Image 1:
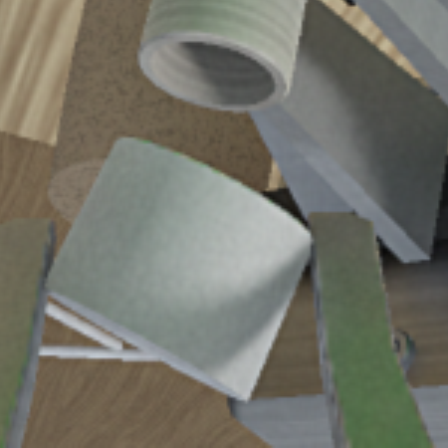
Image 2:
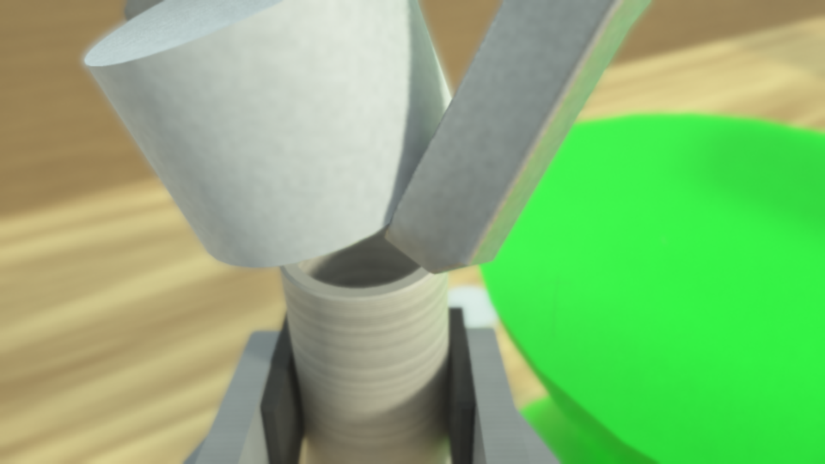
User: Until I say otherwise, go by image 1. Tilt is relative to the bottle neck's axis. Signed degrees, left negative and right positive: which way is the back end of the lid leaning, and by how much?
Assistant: -14°
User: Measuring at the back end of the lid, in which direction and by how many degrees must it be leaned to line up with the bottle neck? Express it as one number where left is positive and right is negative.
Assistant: -14°
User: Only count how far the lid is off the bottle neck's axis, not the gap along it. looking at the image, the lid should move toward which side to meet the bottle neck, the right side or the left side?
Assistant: the left side
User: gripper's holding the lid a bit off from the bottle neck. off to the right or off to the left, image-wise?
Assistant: to the right
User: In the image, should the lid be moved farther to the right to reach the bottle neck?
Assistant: No
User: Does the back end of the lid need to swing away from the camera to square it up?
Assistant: No
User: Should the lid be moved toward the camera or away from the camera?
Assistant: toward the camera
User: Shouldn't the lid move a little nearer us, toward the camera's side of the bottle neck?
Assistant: Yes
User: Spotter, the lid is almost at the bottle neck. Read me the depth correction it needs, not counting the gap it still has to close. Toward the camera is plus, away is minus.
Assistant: +4 mm
